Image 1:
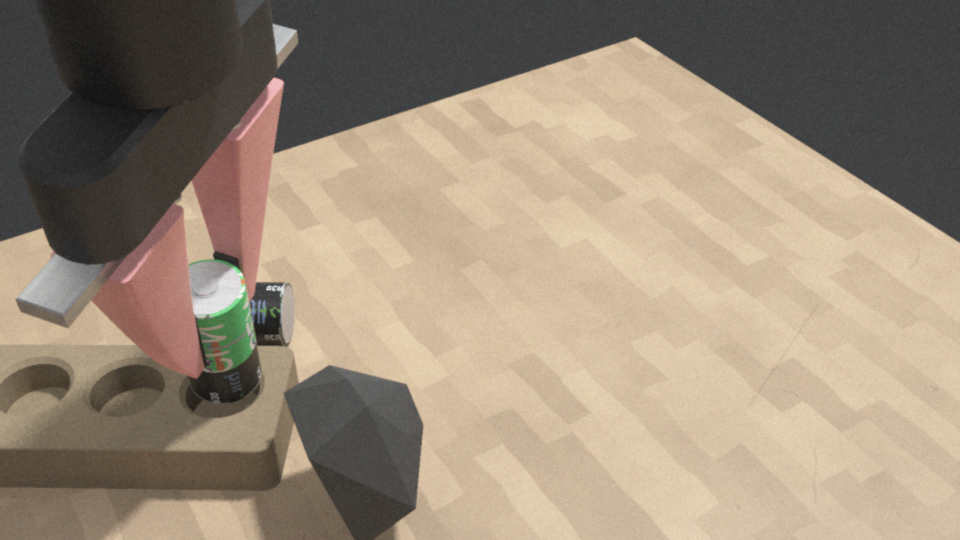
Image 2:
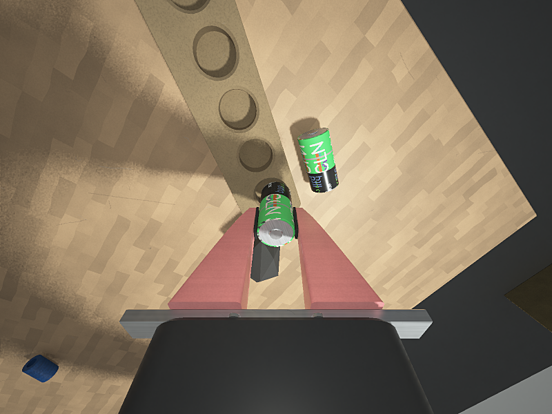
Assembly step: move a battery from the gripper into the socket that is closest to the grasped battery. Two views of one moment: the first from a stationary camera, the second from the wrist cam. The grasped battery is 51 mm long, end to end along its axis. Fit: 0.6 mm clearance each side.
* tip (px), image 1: [226, 375]
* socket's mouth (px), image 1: [221, 387]
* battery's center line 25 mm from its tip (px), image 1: [216, 333]
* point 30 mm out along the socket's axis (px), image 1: [207, 326]
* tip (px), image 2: [275, 194]
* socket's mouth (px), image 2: [271, 194]
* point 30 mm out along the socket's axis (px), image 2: [275, 210]
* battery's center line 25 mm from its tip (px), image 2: [275, 211]
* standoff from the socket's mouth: 2.3 mm
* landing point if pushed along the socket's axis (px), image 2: [275, 193]
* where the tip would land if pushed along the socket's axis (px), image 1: [227, 379]
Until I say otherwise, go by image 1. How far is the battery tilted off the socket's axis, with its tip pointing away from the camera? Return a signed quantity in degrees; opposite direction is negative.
10
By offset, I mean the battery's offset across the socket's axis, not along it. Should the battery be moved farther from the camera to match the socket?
No
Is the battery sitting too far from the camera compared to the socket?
Yes
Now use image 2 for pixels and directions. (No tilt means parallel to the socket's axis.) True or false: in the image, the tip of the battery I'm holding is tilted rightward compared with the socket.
True
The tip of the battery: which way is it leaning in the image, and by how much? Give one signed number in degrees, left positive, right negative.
-9°
